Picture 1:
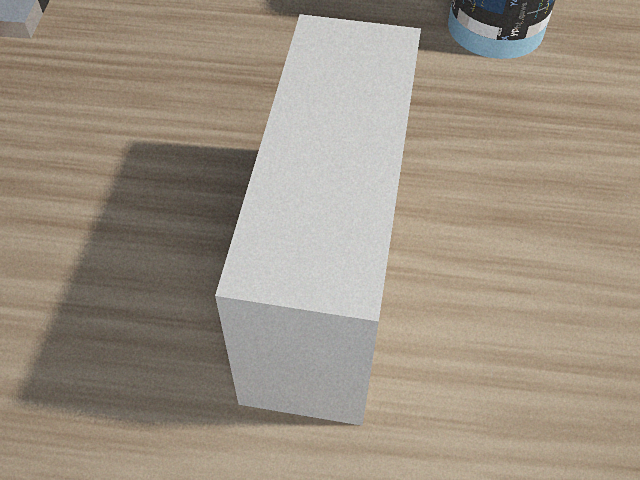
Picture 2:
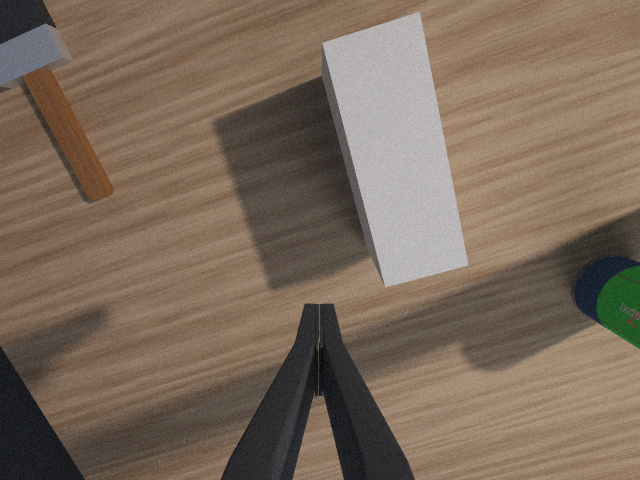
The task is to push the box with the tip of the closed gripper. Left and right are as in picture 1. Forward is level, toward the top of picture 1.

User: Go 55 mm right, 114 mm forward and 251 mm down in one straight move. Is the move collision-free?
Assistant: No.
